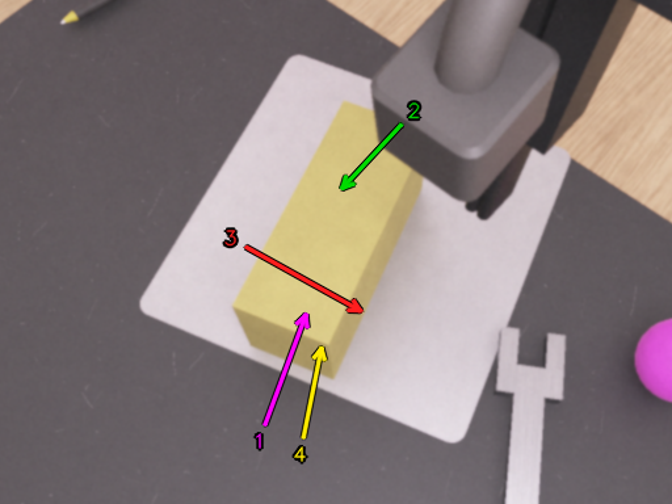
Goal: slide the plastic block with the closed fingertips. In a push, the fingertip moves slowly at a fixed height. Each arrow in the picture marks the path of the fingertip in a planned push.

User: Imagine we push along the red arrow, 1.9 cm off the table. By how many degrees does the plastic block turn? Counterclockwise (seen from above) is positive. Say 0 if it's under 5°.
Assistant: 45

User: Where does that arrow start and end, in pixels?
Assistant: From (246, 247) to (360, 310)
